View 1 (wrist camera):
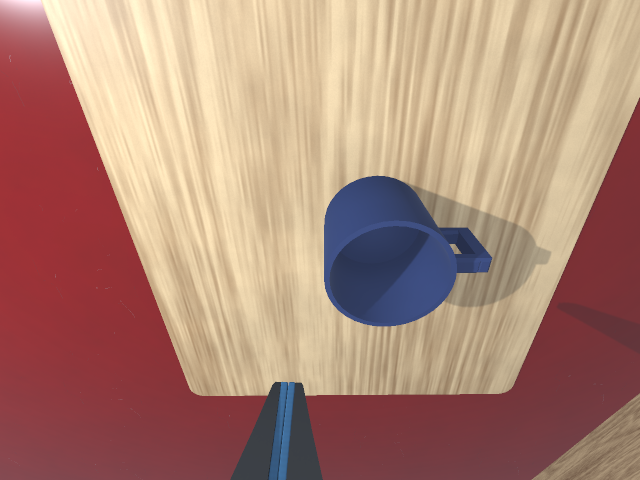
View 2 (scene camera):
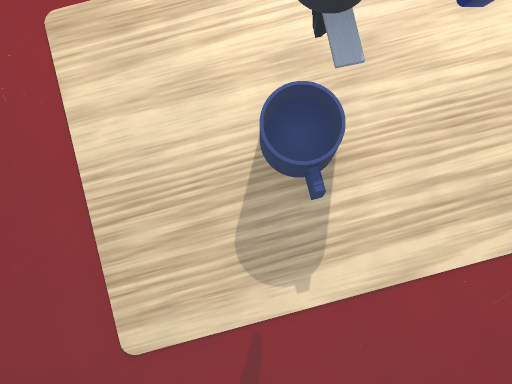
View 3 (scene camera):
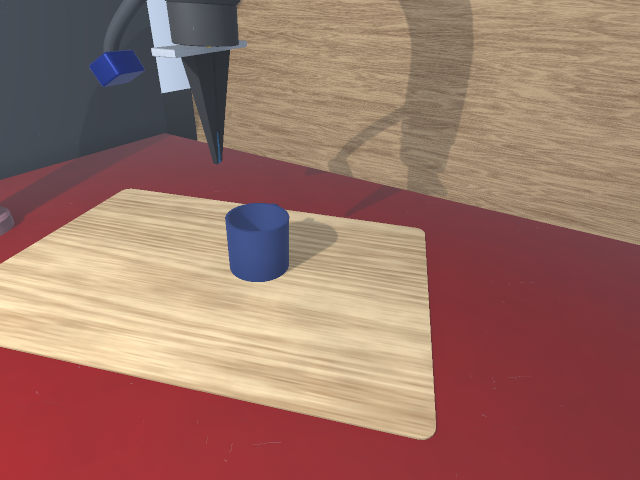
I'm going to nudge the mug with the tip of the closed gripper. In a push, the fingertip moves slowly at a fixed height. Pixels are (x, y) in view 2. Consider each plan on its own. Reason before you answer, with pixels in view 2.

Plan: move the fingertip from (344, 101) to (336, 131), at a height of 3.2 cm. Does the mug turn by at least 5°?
Center of mass: (301, 138)
Looking along the push, its line passes 3.3 cm left of the center of mass.
Pushing on the left turns it clockwise.
Answer: Yes.

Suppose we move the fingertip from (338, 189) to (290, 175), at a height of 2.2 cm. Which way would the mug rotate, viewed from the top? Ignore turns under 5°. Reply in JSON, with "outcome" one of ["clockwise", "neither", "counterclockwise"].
Center of mass: (301, 138)
Looking along the push, its line passes 3.9 cm left of the center of mass.
Pushing on the left turns it clockwise.
Answer: {"outcome": "clockwise"}
